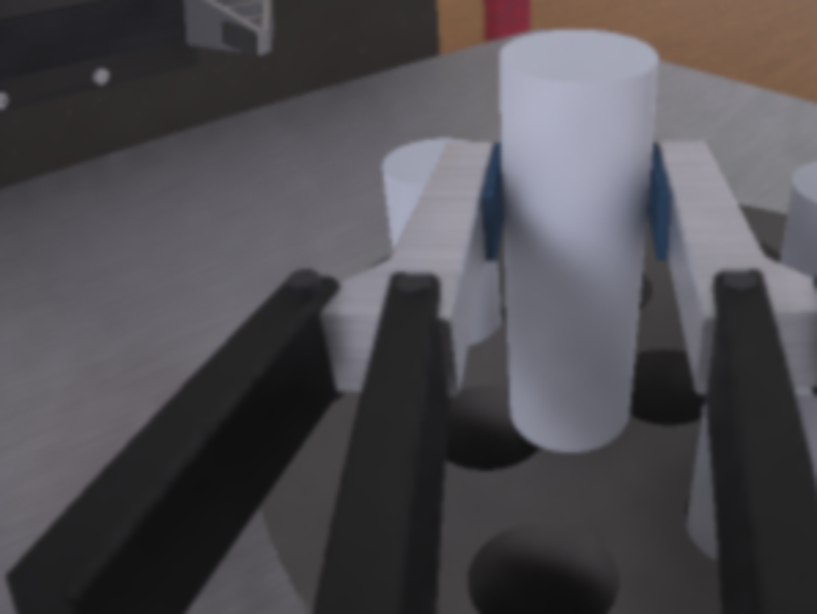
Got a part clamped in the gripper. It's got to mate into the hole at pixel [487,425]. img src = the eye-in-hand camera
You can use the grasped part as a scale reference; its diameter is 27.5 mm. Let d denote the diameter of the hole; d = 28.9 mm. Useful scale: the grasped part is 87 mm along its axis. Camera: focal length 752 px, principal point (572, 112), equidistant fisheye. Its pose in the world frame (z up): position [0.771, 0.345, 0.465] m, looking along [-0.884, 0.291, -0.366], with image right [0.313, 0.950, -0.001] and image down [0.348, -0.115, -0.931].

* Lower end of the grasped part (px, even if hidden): (570, 411)
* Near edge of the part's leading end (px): (574, 450)
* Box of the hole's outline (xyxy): [425, 385, 549, 470]
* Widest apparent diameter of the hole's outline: 124 px
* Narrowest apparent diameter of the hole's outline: 86 px
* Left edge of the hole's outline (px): (426, 426)
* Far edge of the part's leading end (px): (566, 375)
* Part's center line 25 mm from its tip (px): (572, 331)
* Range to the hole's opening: 17.9 cm
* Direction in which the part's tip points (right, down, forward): [-0.02, 0.91, 0.41]
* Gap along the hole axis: 1.7 mm
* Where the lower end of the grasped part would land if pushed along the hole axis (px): (570, 416)
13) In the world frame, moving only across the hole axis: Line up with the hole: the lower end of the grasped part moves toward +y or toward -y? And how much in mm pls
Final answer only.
19.2 mm -y
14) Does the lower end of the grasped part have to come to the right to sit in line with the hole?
No
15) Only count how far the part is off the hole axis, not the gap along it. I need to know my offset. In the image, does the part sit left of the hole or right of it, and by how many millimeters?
Right of it, 19.2 mm
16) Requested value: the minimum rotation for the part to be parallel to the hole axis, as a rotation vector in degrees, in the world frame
[0, -3, 0]
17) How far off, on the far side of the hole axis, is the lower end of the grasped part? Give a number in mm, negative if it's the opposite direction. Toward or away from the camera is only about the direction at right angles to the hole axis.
2.1
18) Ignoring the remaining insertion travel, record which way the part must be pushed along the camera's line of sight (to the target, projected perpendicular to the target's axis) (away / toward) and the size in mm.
Toward, 2.1 mm
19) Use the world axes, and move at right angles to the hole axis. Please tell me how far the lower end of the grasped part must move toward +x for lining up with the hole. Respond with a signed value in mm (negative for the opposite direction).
-2.5
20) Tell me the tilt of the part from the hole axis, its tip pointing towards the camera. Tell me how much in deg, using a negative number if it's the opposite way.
-3
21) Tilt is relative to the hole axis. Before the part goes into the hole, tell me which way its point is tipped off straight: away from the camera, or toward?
Away
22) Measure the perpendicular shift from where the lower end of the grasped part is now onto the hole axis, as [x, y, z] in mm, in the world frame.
[-2.5, -19.2, 0.0]
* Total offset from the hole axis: 19.4 mm
